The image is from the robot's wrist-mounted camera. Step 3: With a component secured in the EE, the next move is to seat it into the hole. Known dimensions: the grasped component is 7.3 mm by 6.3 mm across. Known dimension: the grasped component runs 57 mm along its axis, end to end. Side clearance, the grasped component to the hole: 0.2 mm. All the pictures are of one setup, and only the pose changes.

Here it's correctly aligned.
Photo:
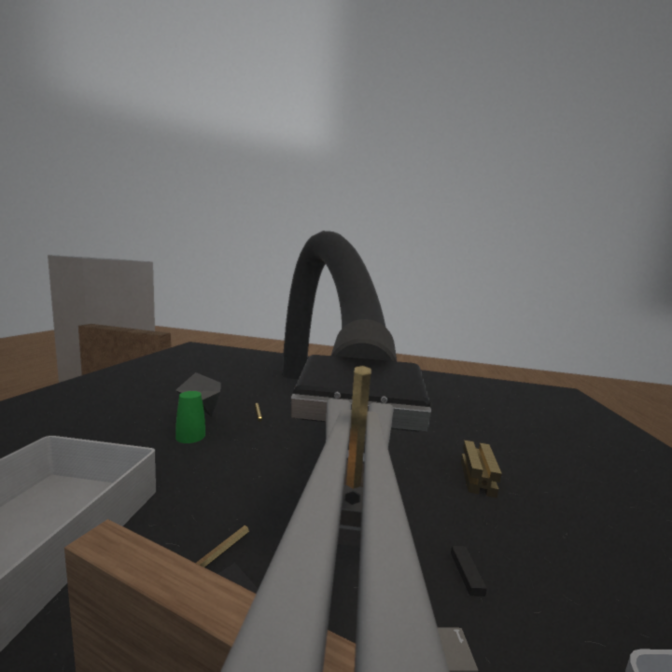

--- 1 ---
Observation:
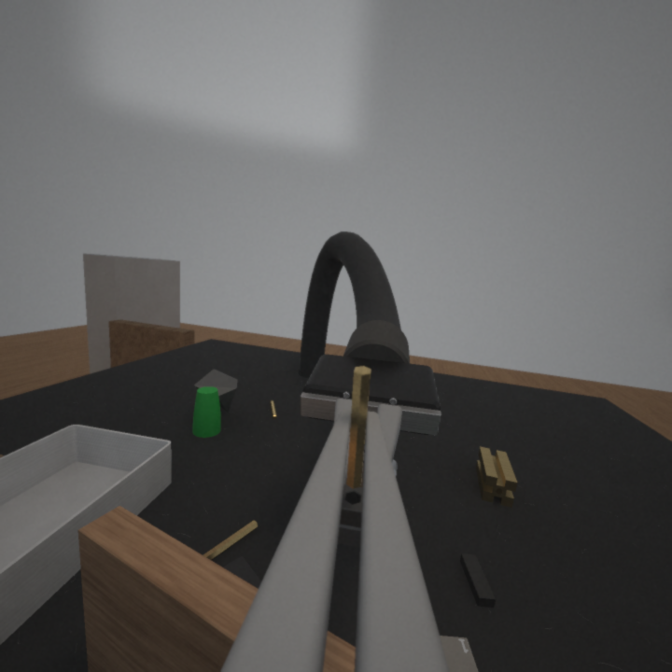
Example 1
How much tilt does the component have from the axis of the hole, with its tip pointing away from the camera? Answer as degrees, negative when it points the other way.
0

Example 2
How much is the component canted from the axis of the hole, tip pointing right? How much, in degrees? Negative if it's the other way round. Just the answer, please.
0
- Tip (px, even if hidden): (354, 483)
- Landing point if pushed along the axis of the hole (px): (352, 497)
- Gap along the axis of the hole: 8.1 mm

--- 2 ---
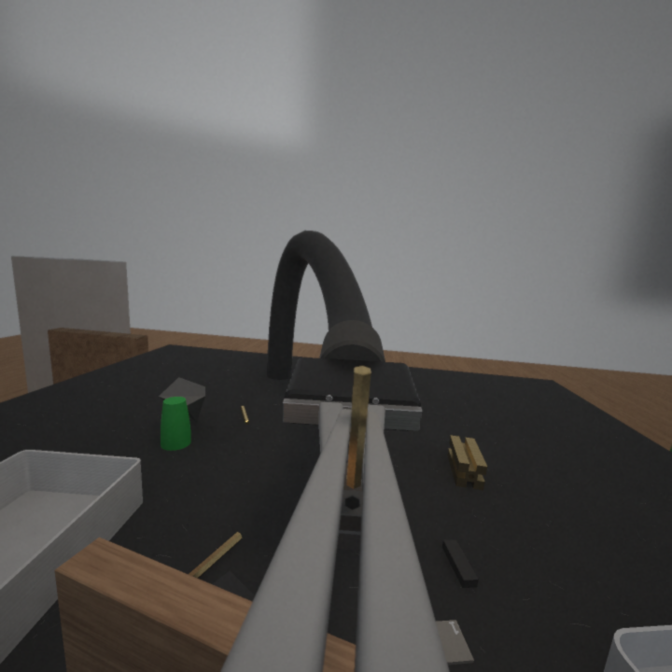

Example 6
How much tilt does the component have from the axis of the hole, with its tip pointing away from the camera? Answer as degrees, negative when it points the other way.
0

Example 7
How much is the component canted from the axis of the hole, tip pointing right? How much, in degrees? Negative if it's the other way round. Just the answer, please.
0
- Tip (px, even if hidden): (353, 483)
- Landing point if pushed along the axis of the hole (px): (352, 502)
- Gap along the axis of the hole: 11.4 mm

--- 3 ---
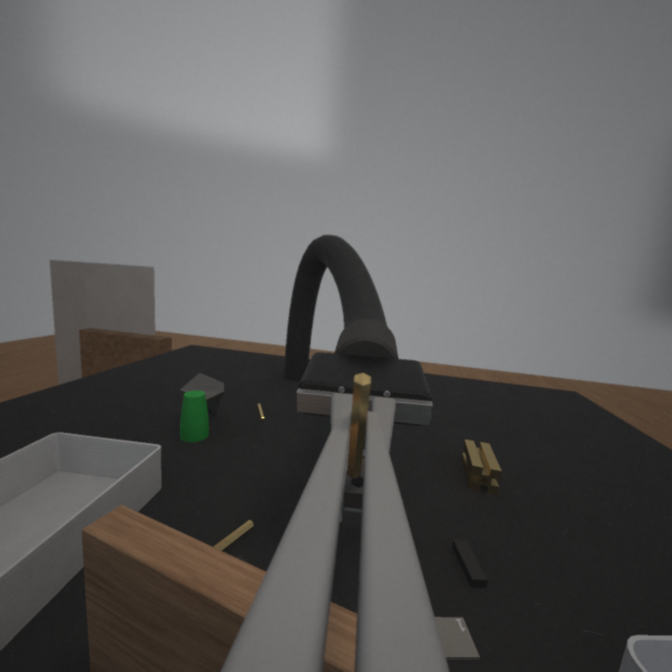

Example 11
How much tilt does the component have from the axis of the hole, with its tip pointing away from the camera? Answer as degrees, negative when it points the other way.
+12

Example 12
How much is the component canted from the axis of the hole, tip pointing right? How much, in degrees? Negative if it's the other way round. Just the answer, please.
-1
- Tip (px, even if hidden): (353, 472)
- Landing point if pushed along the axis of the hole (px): (352, 483)
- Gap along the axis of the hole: 6.4 mm

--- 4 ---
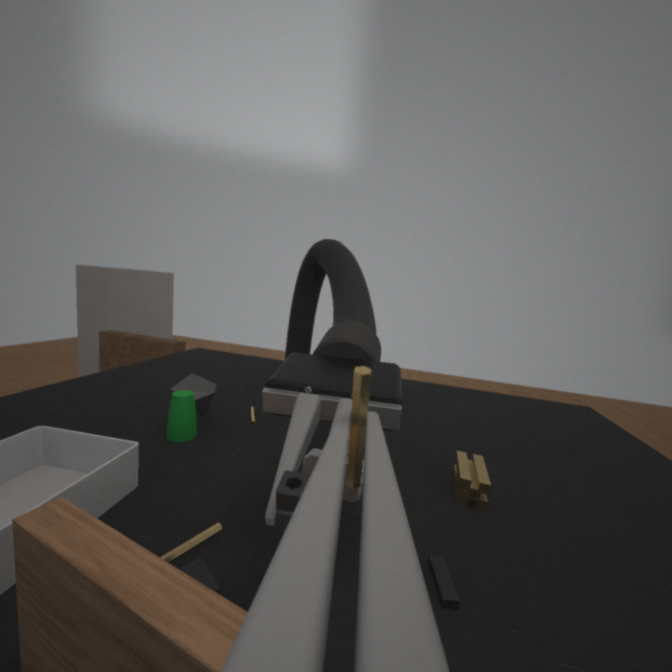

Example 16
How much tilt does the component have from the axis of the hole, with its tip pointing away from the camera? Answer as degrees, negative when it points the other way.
+2

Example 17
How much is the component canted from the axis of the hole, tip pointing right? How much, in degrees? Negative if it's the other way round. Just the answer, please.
0
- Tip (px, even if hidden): (353, 483)
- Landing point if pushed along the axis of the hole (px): (353, 485)
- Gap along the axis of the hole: 1.1 mm
